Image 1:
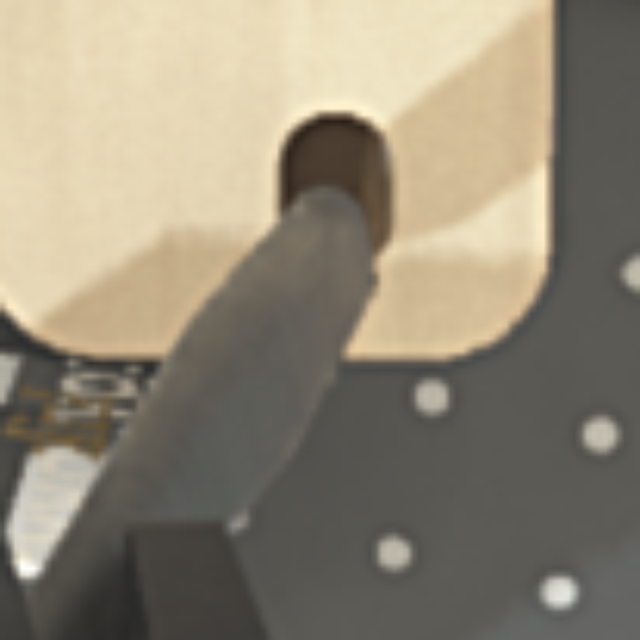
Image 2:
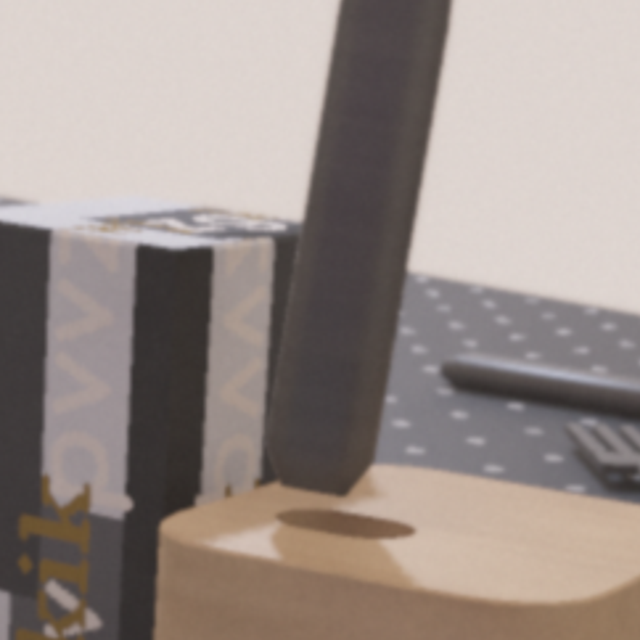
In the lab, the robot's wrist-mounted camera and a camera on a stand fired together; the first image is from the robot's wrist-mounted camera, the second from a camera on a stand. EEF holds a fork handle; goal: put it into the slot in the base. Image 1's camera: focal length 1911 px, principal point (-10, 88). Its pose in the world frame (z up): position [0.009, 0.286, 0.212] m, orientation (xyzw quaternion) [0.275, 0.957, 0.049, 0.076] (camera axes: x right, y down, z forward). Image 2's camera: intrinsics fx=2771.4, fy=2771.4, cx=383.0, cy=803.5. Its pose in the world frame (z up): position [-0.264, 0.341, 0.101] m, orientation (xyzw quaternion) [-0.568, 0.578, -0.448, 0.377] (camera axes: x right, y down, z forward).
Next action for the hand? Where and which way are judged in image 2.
Tilt the fork handle's rear end 5.8 degrees to the left and 9.3 degrees toward the viewer, pivoting on its leading end. Roll it 13.2 degrees clockwise, as seen from its rear end. Move the fork handle 3.6 mm to the right and 1.8 mm toward the viewer. Then push it straight in.
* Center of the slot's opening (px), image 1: (335, 193)
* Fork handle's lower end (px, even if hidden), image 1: (337, 243)
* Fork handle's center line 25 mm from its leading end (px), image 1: (295, 306)
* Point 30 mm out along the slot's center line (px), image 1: (359, 268)
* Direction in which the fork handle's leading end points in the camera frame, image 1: [0.31, -0.12, 0.94]
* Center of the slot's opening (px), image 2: (345, 523)
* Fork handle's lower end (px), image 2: (313, 491)
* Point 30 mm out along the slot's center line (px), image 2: (366, 232)
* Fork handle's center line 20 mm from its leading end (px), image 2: (345, 299)
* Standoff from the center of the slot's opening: 2.8 mm
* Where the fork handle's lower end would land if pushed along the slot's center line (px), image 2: (311, 517)
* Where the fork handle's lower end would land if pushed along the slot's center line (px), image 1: (336, 236)
